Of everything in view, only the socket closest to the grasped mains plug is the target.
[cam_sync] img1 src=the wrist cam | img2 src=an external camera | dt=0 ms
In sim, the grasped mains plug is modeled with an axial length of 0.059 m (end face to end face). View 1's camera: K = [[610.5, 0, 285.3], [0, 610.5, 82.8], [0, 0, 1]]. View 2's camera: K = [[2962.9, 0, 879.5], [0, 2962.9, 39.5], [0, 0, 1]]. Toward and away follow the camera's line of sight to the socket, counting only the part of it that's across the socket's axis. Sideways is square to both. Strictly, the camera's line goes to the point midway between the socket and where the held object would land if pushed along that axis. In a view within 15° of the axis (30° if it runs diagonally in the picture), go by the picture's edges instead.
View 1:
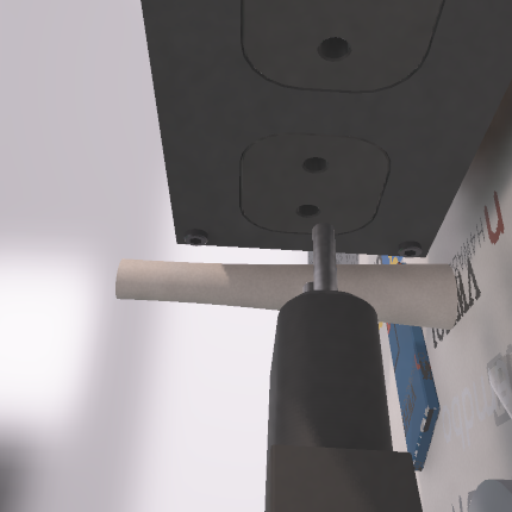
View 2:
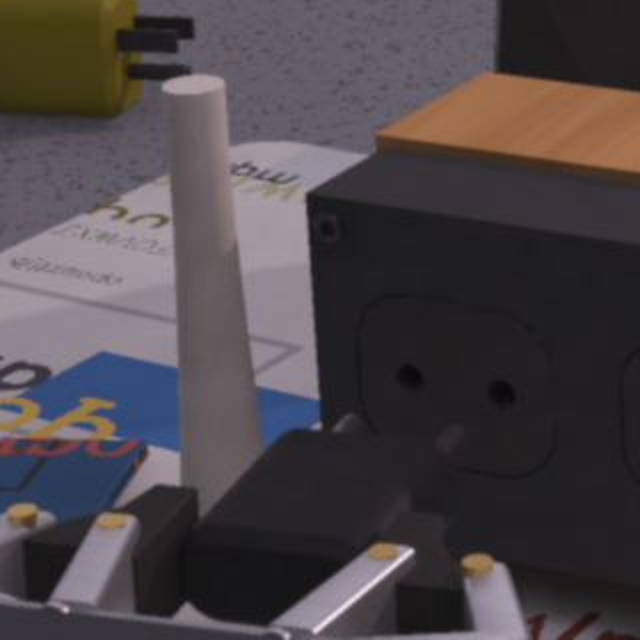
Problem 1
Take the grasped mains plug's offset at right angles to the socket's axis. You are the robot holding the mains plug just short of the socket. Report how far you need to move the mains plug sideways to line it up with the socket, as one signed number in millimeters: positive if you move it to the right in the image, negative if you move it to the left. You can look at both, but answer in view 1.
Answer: -1.3 mm
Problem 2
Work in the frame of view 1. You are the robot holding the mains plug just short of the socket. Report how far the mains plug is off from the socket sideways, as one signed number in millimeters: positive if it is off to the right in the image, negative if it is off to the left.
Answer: +1.3 mm
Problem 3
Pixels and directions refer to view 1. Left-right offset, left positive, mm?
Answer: -1.3 mm
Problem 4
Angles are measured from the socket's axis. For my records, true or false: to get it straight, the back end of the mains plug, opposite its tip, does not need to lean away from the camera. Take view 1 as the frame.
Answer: False
